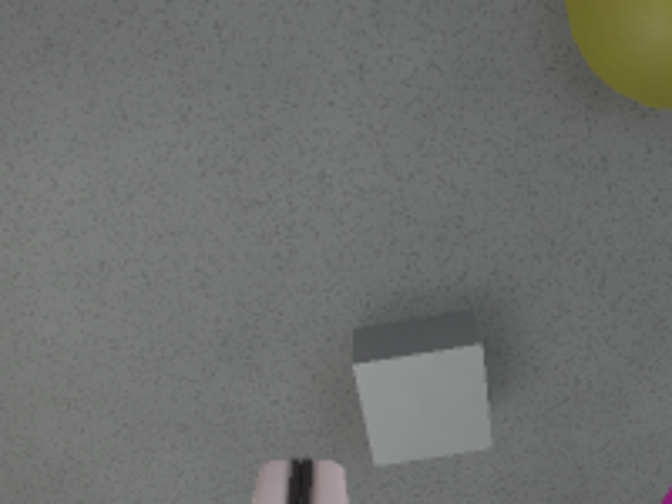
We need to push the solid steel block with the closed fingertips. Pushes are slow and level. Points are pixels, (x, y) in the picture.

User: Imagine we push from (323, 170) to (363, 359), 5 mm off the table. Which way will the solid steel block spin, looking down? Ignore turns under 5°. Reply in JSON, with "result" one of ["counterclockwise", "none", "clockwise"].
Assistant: {"result": "counterclockwise"}
